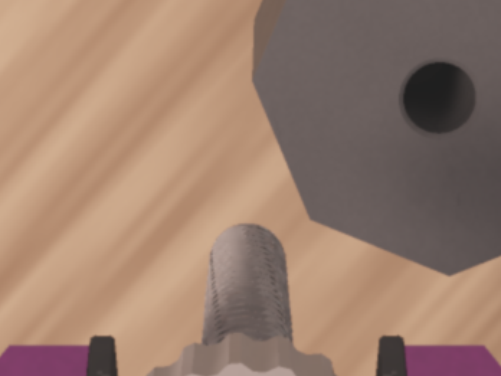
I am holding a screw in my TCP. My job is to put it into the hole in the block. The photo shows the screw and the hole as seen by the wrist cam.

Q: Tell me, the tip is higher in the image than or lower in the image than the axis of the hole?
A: Lower
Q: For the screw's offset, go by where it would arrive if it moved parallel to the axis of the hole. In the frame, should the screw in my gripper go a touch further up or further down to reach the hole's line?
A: up
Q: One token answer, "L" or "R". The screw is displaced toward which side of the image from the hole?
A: L
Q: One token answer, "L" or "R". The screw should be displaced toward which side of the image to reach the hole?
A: R
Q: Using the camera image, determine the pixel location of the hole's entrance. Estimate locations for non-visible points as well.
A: [440, 98]
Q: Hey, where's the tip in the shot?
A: [247, 258]
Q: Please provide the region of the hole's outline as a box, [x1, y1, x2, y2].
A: [403, 63, 476, 134]
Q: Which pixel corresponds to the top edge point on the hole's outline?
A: [440, 62]
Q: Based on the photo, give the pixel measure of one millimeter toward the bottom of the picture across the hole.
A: 7.8
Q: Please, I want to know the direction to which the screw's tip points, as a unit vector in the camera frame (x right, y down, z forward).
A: [-0.01, -0.12, 0.99]
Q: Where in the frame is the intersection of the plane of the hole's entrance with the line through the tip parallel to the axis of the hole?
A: [250, 165]
